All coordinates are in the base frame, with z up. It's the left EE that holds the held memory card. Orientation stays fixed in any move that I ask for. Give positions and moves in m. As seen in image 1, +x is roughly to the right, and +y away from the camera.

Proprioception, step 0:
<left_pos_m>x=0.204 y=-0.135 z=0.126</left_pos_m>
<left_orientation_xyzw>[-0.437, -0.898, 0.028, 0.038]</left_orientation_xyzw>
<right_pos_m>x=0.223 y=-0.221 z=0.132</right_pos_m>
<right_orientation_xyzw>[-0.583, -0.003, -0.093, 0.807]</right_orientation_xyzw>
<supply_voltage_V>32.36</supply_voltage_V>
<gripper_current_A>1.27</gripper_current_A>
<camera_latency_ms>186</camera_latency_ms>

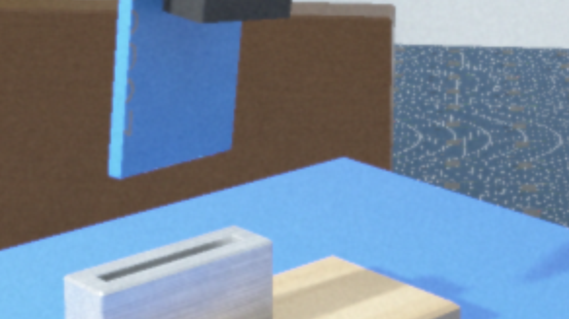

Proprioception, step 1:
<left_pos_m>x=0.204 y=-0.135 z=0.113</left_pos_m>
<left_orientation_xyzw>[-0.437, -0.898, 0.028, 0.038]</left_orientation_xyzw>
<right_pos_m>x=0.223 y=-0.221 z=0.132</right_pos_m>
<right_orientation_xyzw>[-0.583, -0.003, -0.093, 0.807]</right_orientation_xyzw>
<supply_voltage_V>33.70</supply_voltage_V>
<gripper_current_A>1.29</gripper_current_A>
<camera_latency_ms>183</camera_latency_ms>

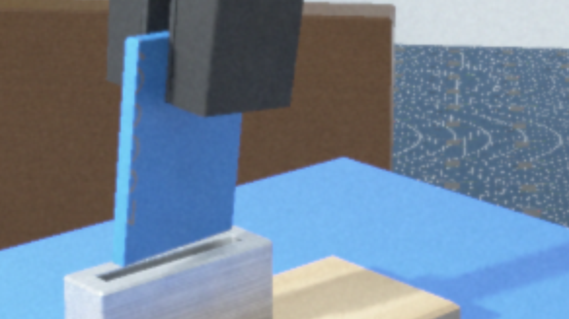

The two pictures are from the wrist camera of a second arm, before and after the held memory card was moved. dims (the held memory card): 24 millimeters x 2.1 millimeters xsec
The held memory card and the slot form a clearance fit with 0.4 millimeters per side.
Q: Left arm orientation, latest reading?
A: [-0.437, -0.898, 0.028, 0.038]
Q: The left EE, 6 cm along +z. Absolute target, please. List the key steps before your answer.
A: Now at x=0.204 y=-0.135 z=0.113
Move by x=0.000 y=0.000 z=0.060
x: 0.204 + 0.000 = 0.204
y: -0.135 + 0.000 = -0.135
z: 0.113 + 0.060 = 0.173
=> x=0.204 y=-0.135 z=0.173
